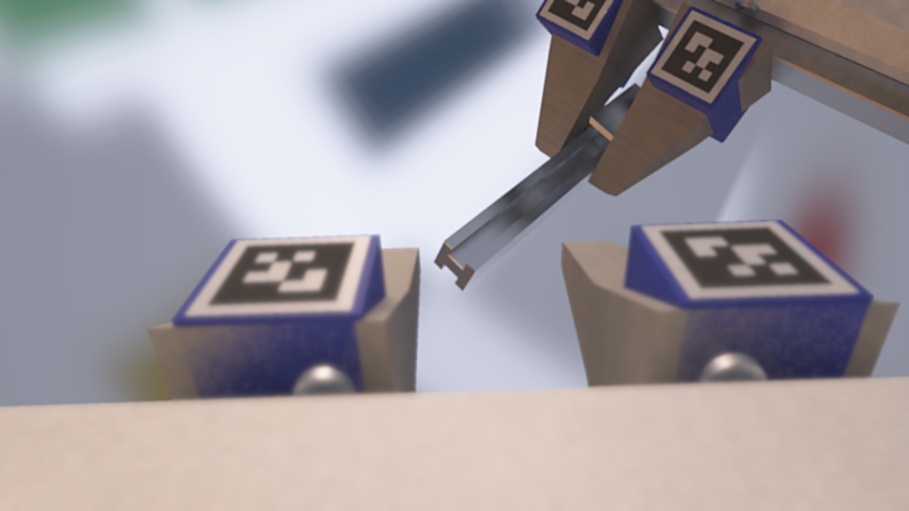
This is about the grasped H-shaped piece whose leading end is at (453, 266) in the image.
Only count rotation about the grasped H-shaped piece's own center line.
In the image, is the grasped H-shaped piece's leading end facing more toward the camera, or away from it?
toward
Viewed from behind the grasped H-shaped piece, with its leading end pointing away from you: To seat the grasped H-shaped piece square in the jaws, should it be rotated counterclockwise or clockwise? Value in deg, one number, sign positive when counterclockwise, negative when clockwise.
-14.4
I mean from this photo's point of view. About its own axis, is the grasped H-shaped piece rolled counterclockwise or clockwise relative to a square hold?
clockwise
